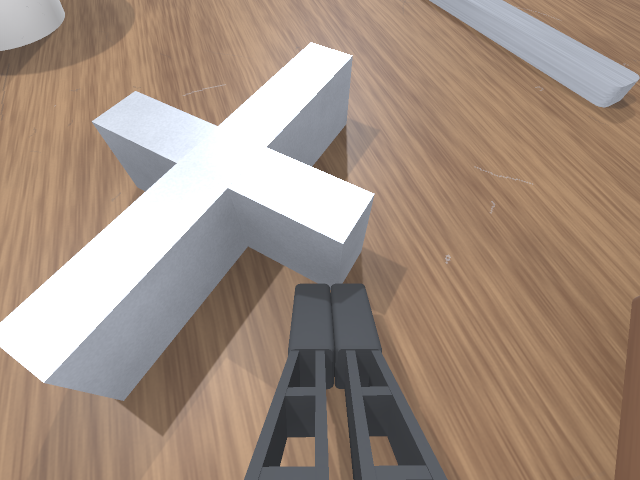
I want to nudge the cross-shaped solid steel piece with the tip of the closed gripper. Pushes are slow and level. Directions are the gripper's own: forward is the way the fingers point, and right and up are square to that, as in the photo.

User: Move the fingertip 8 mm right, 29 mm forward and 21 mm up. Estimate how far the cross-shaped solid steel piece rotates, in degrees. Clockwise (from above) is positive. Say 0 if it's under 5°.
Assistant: -25

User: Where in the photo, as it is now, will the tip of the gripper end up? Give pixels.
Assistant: [350, 206]

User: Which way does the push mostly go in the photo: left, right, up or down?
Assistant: up

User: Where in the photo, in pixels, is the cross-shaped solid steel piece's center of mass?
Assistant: [233, 189]

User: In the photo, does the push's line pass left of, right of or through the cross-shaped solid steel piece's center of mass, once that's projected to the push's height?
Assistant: Right of it

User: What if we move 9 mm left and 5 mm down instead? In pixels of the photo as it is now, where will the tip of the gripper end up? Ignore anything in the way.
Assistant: [301, 314]
